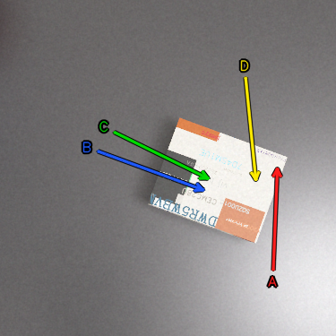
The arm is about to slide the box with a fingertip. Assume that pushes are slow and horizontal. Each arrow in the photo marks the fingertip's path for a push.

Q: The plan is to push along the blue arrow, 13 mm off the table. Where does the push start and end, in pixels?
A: From (98, 151) to (202, 189)

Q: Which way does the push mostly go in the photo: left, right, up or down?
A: right

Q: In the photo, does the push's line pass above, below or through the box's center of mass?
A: Below it

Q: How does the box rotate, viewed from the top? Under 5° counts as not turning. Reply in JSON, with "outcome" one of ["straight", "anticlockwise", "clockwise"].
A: {"outcome": "anticlockwise"}
